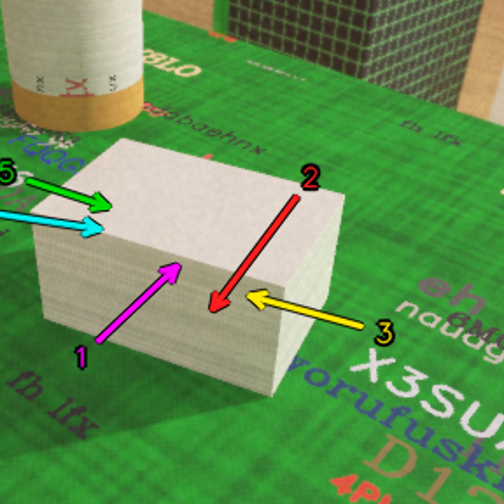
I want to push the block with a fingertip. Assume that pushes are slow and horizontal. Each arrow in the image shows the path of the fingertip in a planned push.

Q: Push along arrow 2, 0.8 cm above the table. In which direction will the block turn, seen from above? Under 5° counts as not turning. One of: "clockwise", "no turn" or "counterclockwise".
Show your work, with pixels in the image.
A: The push goes from (296, 197) to (212, 309).
In the image, it goes mostly down.
The center of mass is at (191, 257). Projected to the push's height, it's at (190, 285).
The push's line passes right of the center of mass.
Pushing down, right of the center of mass, turns it clockwise.
Answer: clockwise
